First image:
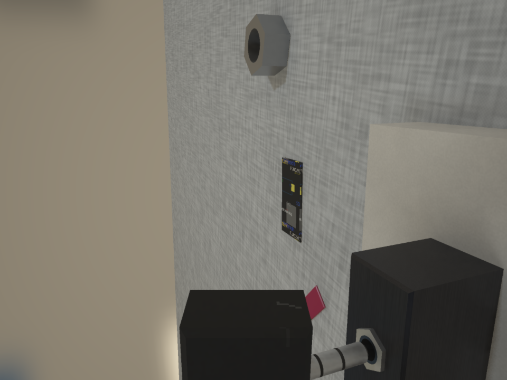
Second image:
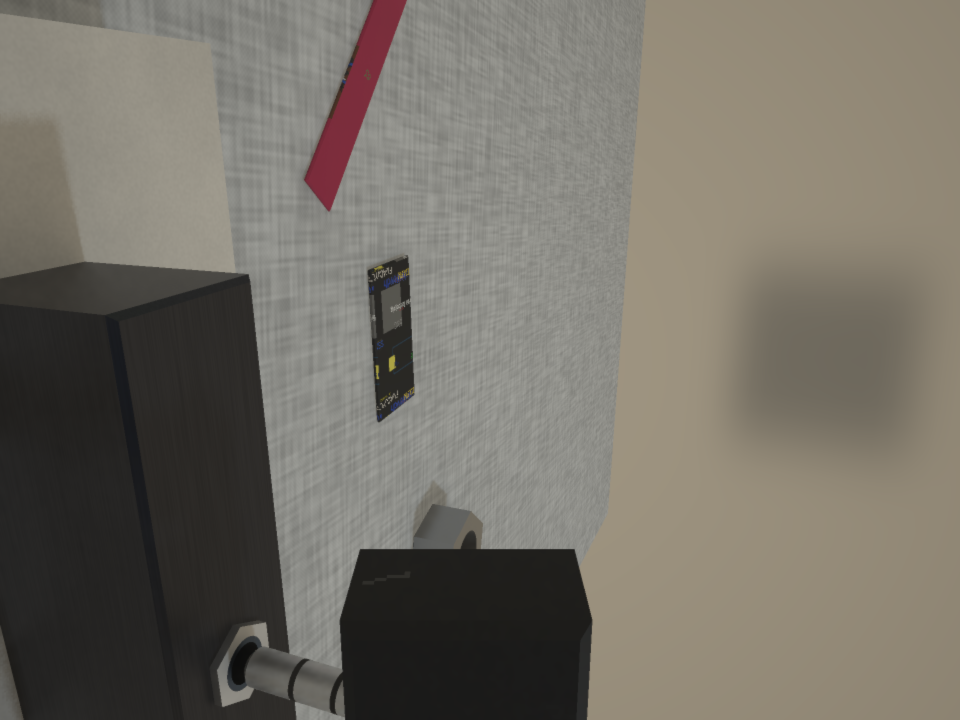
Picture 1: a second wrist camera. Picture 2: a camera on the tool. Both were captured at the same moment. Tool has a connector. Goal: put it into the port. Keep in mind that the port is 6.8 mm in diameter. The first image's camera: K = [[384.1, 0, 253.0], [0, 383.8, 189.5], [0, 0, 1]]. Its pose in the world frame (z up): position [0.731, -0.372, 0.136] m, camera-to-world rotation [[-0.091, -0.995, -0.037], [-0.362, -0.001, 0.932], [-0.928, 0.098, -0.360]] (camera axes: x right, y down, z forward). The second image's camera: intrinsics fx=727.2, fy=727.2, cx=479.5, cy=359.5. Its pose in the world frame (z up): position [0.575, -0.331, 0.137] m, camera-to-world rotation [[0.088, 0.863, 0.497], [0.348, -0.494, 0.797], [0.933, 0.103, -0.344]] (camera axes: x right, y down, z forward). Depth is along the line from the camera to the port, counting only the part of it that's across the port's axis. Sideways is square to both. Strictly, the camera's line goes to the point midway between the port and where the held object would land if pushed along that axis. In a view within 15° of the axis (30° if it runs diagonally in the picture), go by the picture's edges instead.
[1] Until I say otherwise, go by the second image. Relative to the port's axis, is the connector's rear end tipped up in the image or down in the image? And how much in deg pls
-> 0°
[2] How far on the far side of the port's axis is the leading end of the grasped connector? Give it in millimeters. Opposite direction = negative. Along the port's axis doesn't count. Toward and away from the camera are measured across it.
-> -0.2
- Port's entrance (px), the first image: [368, 349]
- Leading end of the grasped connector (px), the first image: [363, 351]
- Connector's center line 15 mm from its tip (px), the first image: [322, 364]
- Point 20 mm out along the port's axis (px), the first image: [312, 366]
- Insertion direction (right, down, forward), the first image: [0.93, -0.10, 0.36]
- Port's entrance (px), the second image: [245, 663]
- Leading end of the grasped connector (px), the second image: [253, 665]
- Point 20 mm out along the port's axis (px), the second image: [351, 695]
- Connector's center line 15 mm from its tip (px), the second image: [332, 689]
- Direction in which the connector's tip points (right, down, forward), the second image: [-0.93, -0.11, 0.34]
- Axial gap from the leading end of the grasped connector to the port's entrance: 1.7 mm
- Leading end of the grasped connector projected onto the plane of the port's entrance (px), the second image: [244, 662]
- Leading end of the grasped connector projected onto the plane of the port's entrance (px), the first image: [368, 350]
